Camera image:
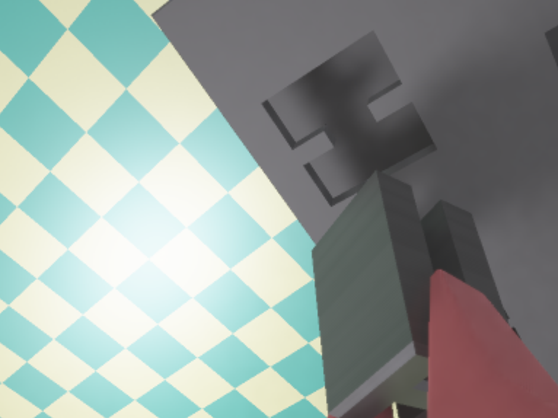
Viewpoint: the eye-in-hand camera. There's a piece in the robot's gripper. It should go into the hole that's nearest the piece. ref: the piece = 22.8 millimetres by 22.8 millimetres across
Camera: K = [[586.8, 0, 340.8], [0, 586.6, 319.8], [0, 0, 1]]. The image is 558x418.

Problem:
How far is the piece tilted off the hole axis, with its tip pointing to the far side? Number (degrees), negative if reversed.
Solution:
-16
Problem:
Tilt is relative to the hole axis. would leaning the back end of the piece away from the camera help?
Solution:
no
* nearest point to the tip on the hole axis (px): (344, 150)
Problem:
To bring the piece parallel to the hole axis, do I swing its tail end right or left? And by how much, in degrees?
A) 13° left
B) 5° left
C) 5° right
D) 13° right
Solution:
A
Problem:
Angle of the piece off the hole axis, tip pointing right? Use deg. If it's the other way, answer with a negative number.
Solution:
-13
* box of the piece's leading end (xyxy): [319, 177, 460, 270]
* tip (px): (389, 227)
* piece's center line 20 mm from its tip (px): (406, 307)
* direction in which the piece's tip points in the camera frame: [-0.10, -0.80, 0.59]
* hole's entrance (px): (350, 126)
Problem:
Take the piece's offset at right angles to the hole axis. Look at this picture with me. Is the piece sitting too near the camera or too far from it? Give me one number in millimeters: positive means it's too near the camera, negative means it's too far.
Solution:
-14.5 mm
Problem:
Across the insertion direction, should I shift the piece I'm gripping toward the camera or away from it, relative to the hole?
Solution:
I should shift it toward the camera.
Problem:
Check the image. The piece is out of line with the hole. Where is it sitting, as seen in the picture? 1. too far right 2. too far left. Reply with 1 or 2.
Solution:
1
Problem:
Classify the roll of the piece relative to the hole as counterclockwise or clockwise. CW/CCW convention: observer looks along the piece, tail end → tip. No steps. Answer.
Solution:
counterclockwise
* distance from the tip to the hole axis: 17.9 mm
